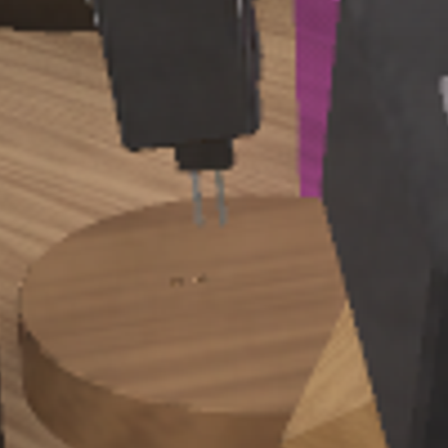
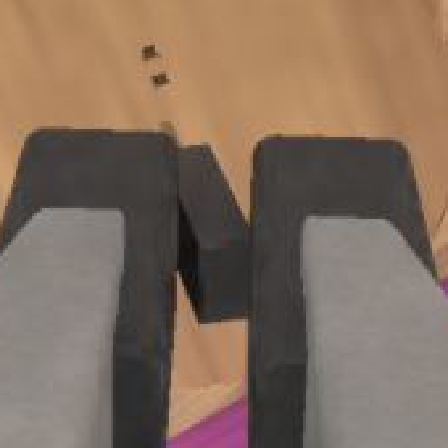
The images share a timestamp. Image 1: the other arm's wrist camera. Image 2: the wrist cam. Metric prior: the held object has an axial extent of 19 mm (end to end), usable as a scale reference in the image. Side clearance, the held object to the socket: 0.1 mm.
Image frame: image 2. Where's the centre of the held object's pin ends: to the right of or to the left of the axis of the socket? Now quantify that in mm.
1.3 mm right
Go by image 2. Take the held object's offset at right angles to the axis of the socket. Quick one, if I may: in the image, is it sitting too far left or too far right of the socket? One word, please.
right
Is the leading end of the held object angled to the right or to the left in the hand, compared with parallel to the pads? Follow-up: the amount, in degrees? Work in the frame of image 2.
14 degrees left
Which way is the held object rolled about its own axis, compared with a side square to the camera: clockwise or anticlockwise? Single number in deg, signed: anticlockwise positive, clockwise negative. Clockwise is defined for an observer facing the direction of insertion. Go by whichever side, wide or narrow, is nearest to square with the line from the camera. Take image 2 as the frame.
-20
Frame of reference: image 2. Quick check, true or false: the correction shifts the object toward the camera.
True
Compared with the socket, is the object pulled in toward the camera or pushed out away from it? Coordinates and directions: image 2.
Pushed out
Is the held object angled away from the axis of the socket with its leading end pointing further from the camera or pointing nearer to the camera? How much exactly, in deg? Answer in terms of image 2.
5 degrees further
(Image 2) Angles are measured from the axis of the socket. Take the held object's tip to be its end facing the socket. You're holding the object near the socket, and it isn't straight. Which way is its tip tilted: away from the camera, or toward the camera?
away
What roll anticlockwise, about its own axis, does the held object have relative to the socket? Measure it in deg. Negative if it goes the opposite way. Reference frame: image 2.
-20
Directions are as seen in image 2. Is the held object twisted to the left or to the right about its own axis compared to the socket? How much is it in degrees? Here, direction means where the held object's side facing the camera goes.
20 degrees right
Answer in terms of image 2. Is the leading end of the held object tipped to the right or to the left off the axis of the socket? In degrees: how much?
14 degrees left
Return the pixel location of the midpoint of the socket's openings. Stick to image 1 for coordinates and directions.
(189, 281)
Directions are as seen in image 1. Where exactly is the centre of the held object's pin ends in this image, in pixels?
(211, 225)
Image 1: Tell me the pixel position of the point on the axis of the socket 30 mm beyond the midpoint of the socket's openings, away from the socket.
(177, 20)
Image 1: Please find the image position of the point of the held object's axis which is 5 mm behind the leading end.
(207, 179)
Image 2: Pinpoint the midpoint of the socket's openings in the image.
(155, 67)
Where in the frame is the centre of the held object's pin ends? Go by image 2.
(165, 141)
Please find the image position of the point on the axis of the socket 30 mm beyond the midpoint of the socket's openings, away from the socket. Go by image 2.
(126, 317)
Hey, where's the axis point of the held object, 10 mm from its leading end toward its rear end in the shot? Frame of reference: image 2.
(195, 210)
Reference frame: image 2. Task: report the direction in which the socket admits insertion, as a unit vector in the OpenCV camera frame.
[0.08, -0.51, 0.86]
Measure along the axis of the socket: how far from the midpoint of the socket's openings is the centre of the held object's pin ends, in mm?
6.1 mm
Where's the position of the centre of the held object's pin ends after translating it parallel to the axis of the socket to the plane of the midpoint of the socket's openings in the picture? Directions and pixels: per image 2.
(169, 98)
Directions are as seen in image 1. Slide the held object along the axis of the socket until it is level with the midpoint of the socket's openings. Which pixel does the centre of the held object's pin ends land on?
(214, 276)
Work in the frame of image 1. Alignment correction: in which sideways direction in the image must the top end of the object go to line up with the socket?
Right
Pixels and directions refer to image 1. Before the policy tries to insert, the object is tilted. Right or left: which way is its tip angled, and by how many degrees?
Right, 3 degrees
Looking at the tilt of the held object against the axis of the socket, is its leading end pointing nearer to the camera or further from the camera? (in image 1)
nearer
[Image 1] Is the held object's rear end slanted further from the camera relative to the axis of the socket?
yes
